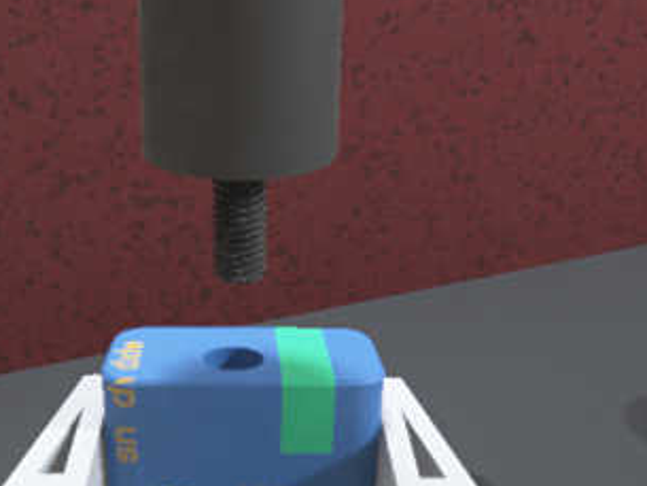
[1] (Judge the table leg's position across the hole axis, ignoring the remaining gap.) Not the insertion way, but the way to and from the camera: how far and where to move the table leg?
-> 2 mm closer to the camera
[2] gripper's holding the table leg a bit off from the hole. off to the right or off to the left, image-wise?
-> to the right
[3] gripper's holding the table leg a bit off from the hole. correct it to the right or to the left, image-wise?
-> to the left
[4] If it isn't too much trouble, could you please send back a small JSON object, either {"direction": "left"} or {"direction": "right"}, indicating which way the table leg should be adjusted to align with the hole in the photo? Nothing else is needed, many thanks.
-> {"direction": "left"}
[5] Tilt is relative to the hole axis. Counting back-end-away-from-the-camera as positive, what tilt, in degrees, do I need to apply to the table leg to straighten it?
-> 8 degrees
